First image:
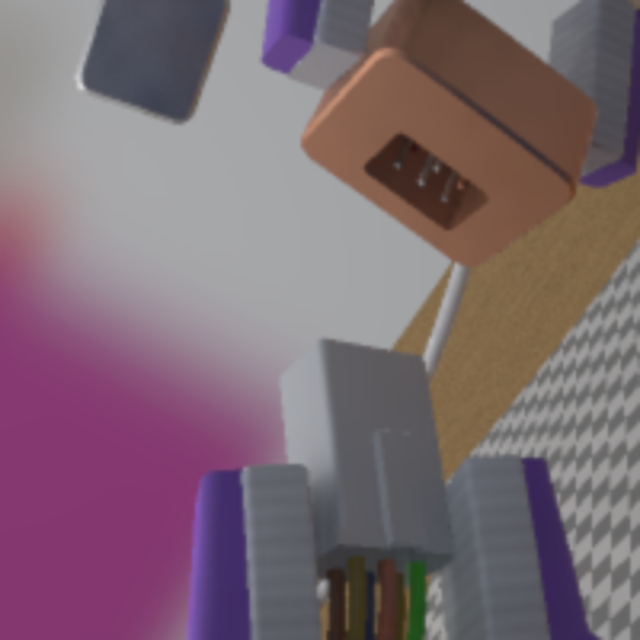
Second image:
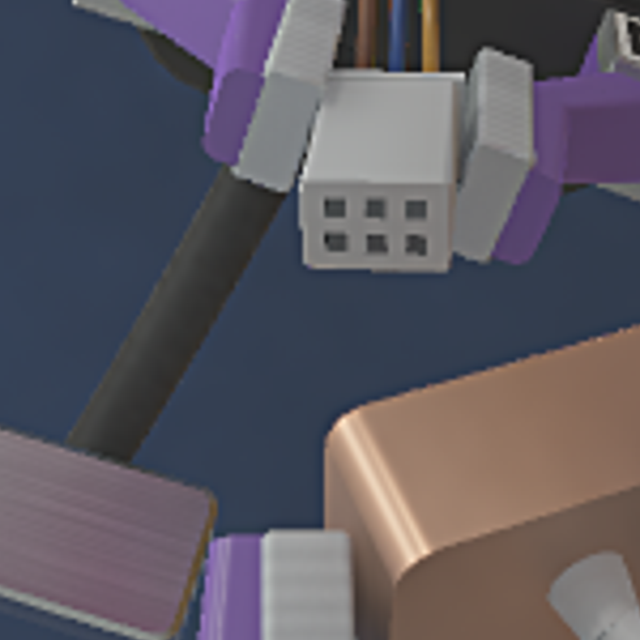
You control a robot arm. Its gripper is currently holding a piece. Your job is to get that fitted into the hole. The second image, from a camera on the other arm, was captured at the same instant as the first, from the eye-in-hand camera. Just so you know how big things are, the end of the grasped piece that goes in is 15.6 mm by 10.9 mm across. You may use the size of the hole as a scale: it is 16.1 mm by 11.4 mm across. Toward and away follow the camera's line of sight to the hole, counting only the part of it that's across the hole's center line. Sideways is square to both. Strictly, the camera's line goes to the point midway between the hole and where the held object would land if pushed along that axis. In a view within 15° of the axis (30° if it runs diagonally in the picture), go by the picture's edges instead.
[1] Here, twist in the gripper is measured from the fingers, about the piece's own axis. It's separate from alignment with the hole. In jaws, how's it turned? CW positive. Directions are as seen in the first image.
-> +20°
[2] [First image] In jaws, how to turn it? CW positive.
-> -20°
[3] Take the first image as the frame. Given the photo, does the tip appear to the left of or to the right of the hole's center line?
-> right
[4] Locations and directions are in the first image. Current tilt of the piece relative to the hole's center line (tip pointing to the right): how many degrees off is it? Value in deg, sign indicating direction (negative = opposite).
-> -29
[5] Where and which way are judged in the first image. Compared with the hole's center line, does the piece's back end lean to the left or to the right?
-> right
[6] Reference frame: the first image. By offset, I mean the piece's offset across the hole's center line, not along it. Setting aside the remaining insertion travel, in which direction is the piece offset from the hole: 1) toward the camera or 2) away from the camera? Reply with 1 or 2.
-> 1
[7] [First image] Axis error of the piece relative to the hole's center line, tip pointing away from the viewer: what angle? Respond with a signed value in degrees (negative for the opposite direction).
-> 1
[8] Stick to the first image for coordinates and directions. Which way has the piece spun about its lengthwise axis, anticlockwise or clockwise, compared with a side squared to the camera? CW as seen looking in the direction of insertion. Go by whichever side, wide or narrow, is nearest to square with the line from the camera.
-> clockwise
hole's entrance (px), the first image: (425,183)
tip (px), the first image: (351,366)
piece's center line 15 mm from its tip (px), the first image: (366,479)
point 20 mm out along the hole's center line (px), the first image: (378,291)
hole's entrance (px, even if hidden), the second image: (507,443)
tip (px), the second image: (375,226)
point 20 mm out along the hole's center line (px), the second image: (419,298)
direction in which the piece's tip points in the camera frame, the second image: [-0.29, 0.54, -0.79]
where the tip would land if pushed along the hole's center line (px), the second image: (511,449)
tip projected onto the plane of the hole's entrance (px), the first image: (432,182)
